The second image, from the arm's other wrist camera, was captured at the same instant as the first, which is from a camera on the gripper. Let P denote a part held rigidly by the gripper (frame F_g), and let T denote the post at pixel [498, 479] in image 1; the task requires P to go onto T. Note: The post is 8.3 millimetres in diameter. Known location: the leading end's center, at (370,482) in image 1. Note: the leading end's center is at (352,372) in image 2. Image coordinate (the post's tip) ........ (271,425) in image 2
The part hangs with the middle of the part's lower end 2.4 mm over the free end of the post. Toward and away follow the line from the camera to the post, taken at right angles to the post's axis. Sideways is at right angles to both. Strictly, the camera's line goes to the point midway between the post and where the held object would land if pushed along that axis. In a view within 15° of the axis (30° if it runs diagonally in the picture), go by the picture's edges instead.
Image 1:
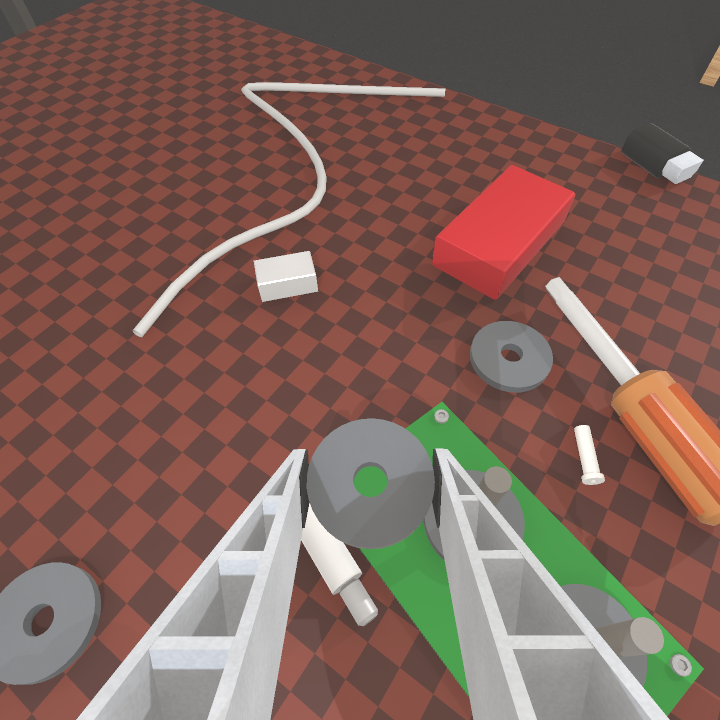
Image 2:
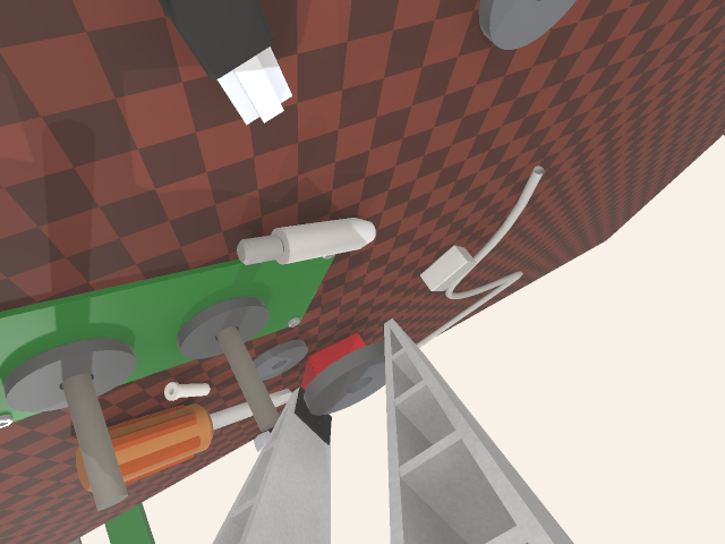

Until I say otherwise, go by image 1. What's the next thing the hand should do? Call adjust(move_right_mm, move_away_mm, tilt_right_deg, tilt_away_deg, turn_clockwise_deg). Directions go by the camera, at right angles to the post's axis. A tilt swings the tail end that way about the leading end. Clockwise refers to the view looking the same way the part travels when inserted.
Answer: adjust(35.4, 15.5, -2, 7, 0)
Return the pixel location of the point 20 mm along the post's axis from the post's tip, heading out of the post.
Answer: (514,453)
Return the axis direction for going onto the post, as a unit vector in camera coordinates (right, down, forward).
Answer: [0.01, 0.55, 0.84]
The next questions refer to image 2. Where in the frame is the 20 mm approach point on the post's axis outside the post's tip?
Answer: (295,477)
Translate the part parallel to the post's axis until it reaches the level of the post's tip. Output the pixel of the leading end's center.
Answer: (349,366)
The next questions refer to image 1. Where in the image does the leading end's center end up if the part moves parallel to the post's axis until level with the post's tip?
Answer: (370,485)
